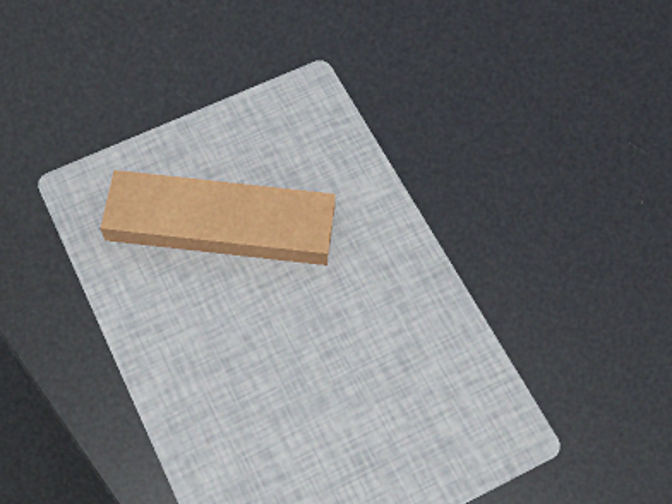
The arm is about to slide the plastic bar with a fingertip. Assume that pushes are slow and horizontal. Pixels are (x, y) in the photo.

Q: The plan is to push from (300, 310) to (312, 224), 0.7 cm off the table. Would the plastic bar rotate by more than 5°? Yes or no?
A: Yes

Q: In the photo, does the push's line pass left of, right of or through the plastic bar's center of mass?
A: Right of it

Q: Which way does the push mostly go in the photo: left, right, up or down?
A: up
